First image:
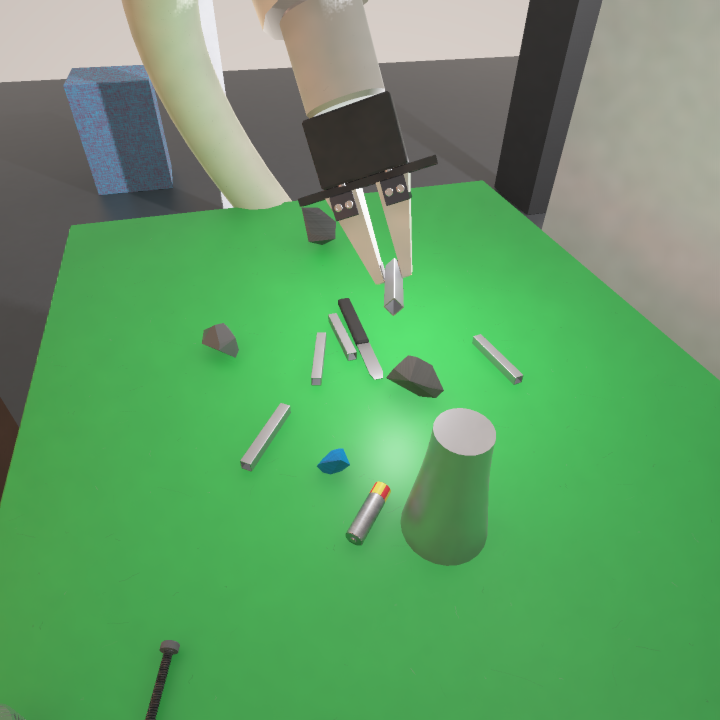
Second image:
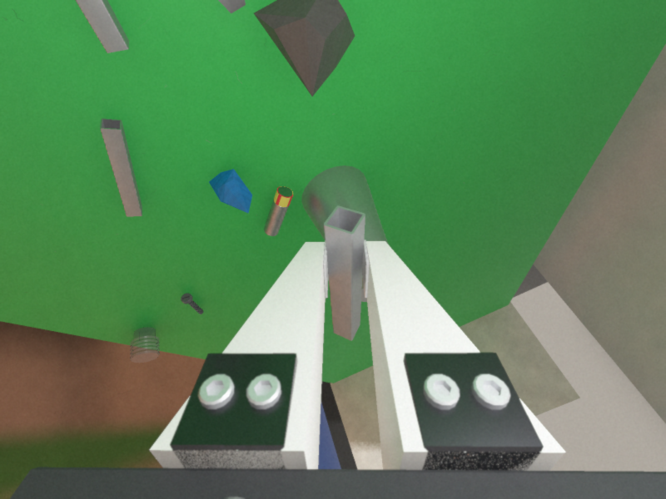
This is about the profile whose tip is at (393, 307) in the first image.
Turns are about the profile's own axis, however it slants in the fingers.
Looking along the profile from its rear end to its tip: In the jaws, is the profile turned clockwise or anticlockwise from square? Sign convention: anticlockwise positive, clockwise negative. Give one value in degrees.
-26
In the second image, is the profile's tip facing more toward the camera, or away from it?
away
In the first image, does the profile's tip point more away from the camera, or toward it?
toward
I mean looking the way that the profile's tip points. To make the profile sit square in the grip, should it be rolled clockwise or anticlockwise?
anticlockwise
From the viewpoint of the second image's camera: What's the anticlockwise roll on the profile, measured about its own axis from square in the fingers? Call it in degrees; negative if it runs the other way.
-26
